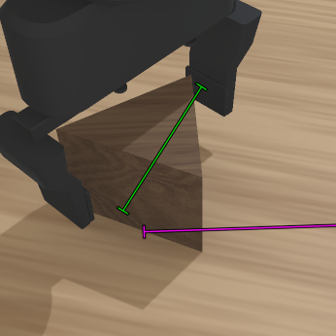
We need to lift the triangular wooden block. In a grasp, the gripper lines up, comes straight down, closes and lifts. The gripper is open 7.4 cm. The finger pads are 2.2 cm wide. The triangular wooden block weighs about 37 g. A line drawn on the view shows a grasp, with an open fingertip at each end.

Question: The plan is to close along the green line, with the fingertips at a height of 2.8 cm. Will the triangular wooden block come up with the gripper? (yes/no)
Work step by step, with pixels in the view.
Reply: Open fingertips: (123, 210) and (201, 86)
Way in: clear.
The fingers overlap it by 1.6 cm from their tips.
Width at the pads: 4.8 cm
Once gripped, the pads press on it head-on.
Weight: about 37 g
Center of mass: (153, 164), 0.7 cm horizontally from the middle of where it's gripped
The pads can hold that.
Answer: yes
